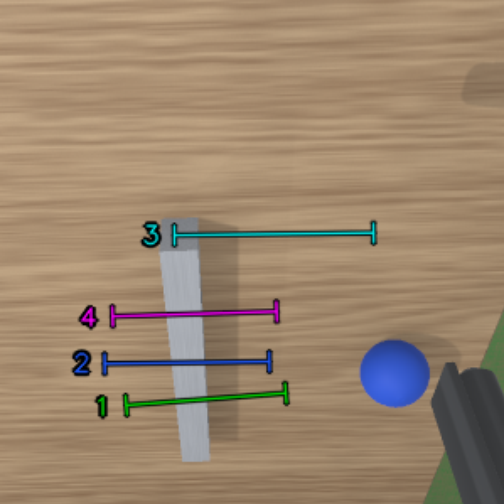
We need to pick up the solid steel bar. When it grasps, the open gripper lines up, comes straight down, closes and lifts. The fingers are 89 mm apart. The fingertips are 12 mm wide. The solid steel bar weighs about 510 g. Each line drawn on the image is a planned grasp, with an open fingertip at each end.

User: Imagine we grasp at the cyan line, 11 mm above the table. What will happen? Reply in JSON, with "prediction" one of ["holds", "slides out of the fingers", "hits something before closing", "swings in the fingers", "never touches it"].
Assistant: {"prediction": "hits something before closing"}
